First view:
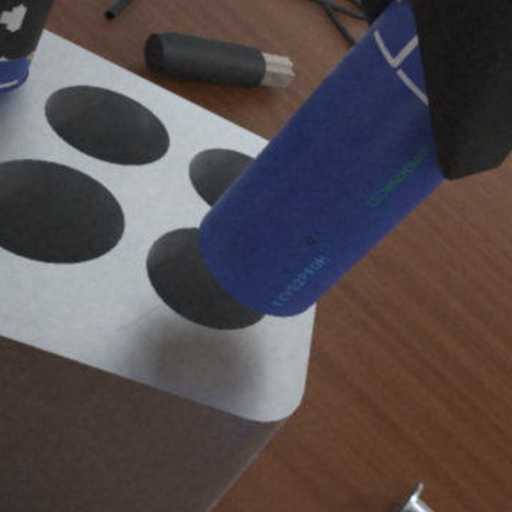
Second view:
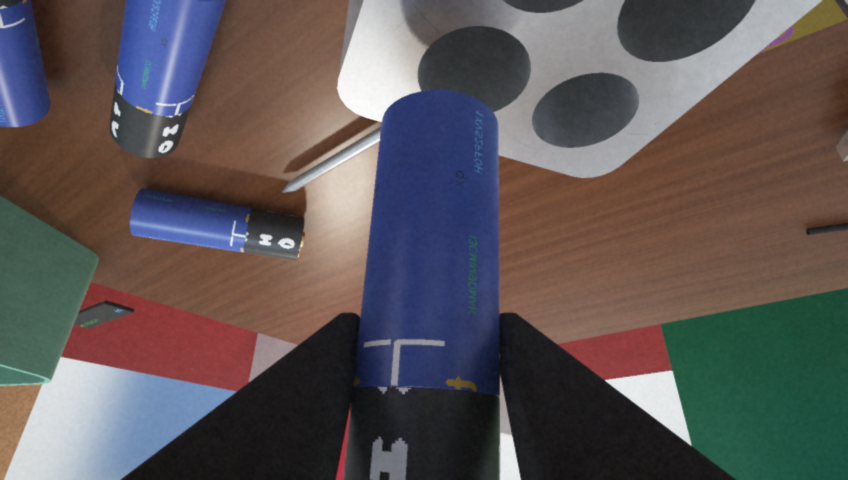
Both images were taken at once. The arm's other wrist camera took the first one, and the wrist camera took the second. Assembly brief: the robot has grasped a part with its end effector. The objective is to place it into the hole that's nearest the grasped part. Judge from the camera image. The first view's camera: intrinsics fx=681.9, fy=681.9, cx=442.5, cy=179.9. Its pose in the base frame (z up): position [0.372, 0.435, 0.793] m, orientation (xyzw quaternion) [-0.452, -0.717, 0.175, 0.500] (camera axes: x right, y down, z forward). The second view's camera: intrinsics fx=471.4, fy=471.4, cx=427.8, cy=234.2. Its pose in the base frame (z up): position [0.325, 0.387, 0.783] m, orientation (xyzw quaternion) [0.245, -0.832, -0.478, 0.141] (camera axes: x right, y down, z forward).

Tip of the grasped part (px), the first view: [259, 259]
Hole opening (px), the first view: [213, 276]
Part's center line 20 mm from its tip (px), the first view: [341, 176]
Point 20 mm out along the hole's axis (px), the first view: [267, 191]
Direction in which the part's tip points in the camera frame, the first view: [-0.67, 0.63, 0.38]
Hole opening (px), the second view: [473, 75]
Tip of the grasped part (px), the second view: [439, 126]
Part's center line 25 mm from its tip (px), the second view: [433, 256]
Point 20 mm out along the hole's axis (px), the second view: [479, 157]
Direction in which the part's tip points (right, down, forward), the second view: [0.05, -0.92, 0.38]
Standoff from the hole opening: 12 mm
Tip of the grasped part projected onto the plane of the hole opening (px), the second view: [438, 80]
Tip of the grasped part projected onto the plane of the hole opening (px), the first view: [226, 308]

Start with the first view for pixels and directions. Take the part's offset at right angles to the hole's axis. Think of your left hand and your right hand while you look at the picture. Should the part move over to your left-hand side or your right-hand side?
It should move over to the left-hand side.

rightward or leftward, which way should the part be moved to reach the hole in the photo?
leftward

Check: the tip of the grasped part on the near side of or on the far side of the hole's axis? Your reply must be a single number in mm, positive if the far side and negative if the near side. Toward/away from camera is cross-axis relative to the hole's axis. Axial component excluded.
-5

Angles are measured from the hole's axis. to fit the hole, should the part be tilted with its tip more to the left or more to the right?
right

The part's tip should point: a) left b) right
b

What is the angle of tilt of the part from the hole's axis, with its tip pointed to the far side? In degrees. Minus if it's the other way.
-1.9

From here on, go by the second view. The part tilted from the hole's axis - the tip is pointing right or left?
Right

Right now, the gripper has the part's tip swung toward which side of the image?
Right
